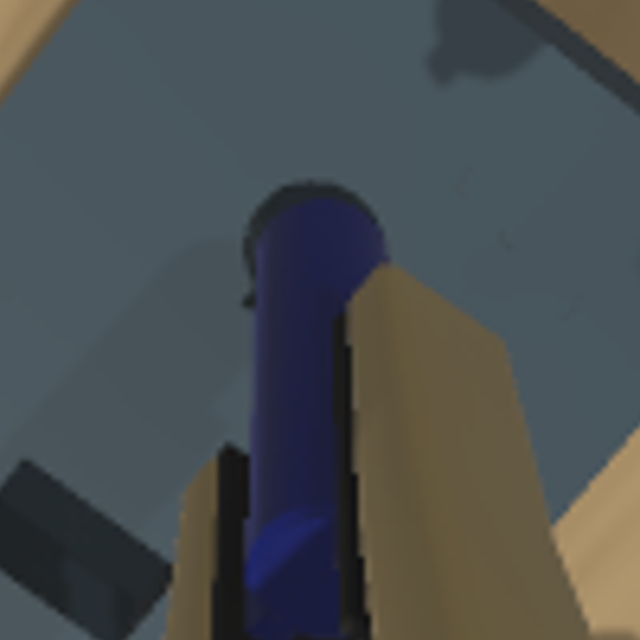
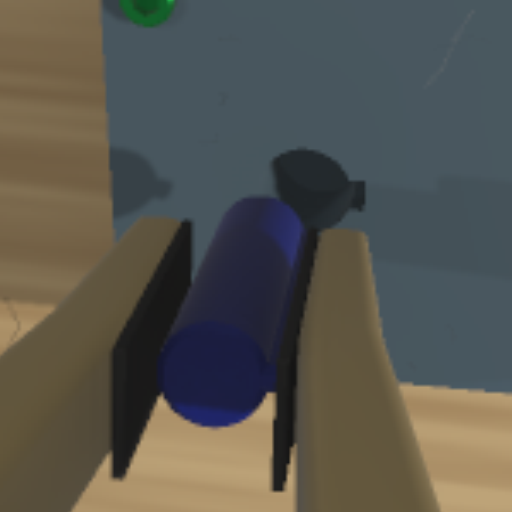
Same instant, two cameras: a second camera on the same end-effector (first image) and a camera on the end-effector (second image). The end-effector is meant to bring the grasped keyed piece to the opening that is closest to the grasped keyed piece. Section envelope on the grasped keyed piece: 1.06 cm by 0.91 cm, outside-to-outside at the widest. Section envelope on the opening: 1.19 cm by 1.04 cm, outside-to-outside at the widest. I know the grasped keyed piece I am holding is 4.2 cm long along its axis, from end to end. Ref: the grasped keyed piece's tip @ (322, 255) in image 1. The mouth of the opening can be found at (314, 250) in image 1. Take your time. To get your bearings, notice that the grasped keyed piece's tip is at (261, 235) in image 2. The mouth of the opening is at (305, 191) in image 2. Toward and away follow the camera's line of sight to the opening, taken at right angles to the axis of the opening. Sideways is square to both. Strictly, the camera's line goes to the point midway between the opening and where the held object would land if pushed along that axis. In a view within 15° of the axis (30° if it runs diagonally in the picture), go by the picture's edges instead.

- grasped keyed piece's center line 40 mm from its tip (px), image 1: (327, 564)
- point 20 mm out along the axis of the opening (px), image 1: (286, 326)
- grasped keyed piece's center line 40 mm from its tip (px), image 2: (214, 371)
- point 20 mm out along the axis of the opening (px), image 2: (273, 275)
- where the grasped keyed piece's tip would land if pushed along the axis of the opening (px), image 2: (279, 192)
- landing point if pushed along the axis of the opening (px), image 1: (336, 217)

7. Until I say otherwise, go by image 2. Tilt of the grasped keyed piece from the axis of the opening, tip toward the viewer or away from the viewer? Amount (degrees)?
away, 12.2 degrees

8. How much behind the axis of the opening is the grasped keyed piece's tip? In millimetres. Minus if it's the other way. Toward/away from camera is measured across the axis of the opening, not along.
+1.3

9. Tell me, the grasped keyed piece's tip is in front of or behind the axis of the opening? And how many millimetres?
behind, 1.3 mm

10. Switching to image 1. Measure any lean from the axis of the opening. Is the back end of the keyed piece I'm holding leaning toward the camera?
No.

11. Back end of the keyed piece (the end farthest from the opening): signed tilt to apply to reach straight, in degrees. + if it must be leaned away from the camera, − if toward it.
-8.5°
